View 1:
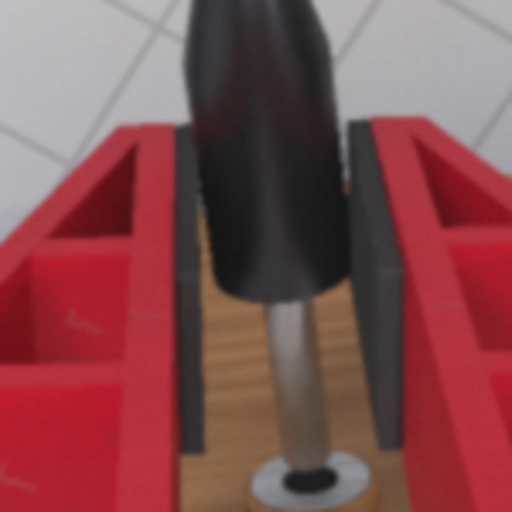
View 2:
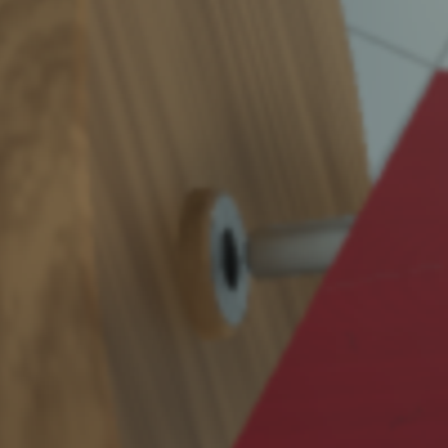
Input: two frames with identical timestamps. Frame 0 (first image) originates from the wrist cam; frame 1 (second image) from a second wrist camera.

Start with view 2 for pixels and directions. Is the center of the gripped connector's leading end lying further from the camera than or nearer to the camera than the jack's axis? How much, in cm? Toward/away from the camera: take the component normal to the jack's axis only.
0.0 cm

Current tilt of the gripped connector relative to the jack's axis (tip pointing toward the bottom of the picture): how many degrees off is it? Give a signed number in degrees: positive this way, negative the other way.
-2

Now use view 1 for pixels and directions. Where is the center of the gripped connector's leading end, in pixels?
[308, 461]

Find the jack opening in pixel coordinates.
[310, 480]

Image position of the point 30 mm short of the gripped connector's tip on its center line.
[265, 126]

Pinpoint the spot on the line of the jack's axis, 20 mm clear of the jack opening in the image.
[284, 253]

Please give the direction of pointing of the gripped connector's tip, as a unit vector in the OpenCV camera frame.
[0.13, 0.88, 0.45]

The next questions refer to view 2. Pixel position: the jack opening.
[229, 259]

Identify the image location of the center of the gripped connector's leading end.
[250, 254]

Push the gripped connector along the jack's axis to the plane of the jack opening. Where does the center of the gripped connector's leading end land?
[230, 257]

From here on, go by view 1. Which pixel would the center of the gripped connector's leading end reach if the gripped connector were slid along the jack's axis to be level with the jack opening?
[310, 479]
